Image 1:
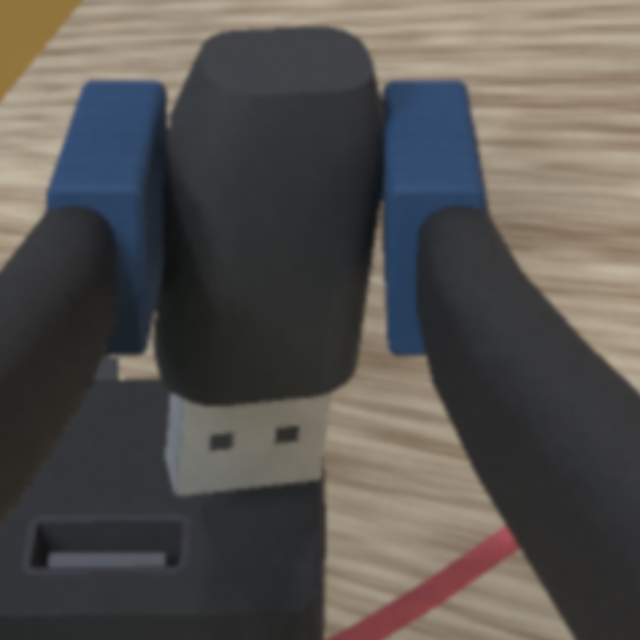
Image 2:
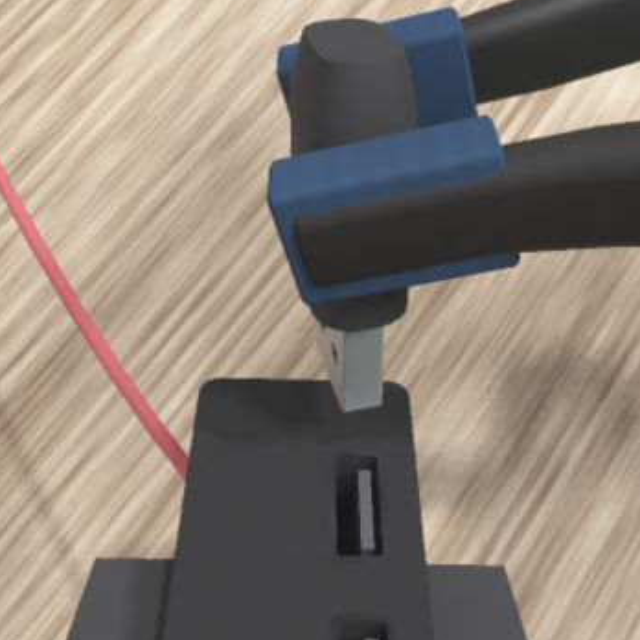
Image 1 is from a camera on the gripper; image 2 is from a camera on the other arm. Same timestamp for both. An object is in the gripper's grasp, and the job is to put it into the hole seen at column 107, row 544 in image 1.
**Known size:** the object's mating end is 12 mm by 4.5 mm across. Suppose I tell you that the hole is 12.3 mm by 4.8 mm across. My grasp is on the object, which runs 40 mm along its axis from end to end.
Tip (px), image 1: (243, 468)
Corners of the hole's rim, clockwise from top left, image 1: (37, 522), (183, 521), (179, 567), (29, 568)
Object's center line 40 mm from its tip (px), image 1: (286, 62)
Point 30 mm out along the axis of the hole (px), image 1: (71, 271)
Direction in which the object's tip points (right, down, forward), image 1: [-0.10, 0.84, 0.53]
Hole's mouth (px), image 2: (358, 503)
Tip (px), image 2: (347, 374)
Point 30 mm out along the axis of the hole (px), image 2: (375, 301)
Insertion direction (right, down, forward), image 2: [-0.02, 0.82, 0.58]
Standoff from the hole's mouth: 7.5 mm
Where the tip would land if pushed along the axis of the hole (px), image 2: (344, 417)
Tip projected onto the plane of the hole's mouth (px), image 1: (247, 531)
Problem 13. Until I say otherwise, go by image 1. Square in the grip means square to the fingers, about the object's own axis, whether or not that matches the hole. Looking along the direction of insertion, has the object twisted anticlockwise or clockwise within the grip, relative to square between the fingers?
anticlockwise
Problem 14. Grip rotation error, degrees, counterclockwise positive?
+14.2°
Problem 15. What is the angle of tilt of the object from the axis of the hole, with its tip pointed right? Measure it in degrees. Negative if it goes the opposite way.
-7.4
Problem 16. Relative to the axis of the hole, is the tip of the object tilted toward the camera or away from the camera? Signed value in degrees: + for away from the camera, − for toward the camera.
-0.6
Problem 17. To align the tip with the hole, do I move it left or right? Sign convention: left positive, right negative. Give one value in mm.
11.6
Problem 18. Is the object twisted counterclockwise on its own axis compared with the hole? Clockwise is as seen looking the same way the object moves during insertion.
Yes
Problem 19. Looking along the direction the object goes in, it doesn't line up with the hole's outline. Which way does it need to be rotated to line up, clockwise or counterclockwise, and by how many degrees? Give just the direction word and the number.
clockwise 14.7
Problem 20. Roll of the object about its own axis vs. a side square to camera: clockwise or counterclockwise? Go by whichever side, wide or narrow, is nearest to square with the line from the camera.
Counterclockwise
